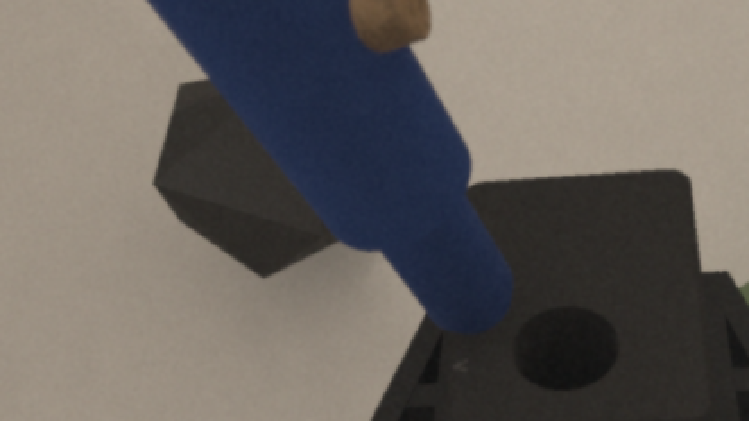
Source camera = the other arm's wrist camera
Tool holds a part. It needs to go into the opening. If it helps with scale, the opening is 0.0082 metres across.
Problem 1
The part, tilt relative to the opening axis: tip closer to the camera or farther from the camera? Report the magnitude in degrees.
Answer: Farther, 3°
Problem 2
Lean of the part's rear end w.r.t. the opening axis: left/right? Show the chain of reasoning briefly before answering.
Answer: Tip at [477, 304]
20 mm back along its center line: [357, 127]
If it were straight, that would be at [434, 93]
The difference has a component of 81.5 px left
At about 15.86 px/mm, that's 81.5 / 15.86 = 5.1 mm
Its rear end leans asin(5.1 / 20) = 15° that way, so its tip points right
Answer: Left
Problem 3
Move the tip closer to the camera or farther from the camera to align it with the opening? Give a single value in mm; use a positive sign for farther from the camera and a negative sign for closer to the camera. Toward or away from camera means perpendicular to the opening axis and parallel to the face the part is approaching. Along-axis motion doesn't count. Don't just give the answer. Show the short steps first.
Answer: Tip at [477, 304], opening at [565, 347]
Gap along the axis ≈ 0.8 mm
Pushed straight in, it lands at [479, 311]
Its miss has a component of 49.5 px farther from the camera
Scale that way ≈ 9.84 px/mm
Offset = 49.5 / 9.84 = 5.0 mm
Answer: -5.0
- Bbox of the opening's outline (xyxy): [512, 306, 619, 390]
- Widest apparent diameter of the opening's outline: 108 px
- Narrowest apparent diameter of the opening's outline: 83 px
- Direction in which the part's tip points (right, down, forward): [0.34, 0.48, 0.81]
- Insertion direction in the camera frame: [0.10, 0.59, 0.80]
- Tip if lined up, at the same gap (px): [564, 340]
